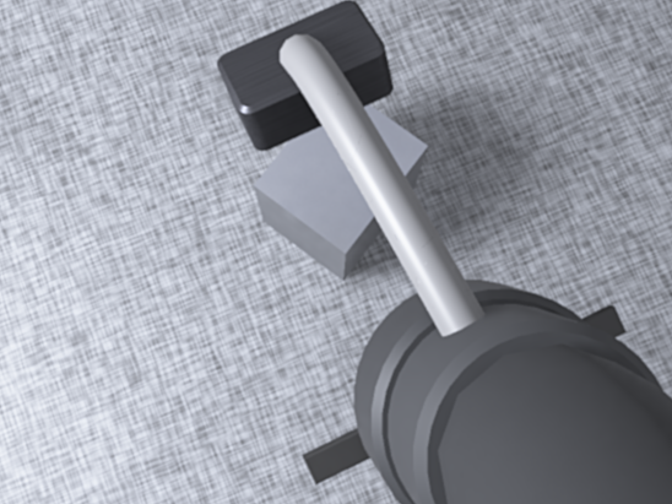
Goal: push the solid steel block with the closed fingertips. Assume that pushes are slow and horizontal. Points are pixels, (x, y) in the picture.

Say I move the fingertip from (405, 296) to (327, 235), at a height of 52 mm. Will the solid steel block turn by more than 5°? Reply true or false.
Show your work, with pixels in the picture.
In the picture, it goes mostly left.
The center of mass is at (340, 186). Projected to the push's height, it's at (340, 180).
The push's line passes below the center of mass.
Pushing left, below the center of mass, turns it clockwise.
Answer: true
